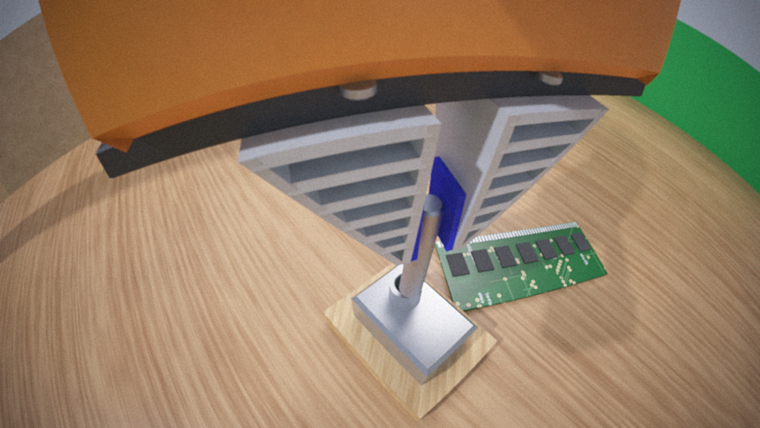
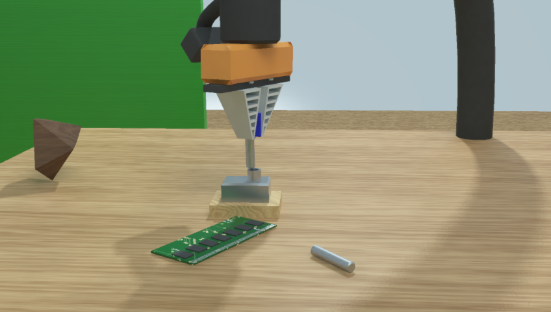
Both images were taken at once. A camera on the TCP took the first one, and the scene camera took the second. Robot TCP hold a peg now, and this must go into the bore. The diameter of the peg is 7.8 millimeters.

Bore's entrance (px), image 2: (254, 169)
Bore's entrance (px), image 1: (406, 283)
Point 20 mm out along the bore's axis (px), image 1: (411, 248)
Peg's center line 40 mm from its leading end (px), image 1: (429, 205)
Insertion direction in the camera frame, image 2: [0.01, 0.97, 0.23]
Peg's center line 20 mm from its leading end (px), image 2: (249, 145)
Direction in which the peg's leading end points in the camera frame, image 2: [0.02, 0.97, 0.25]
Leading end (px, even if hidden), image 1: (410, 289)
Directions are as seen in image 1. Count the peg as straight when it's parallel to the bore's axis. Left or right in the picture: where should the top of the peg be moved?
Left
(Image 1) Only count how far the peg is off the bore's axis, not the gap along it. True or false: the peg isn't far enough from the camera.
True
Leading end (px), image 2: (250, 167)
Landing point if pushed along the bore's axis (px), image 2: (250, 169)
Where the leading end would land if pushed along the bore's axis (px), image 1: (410, 291)
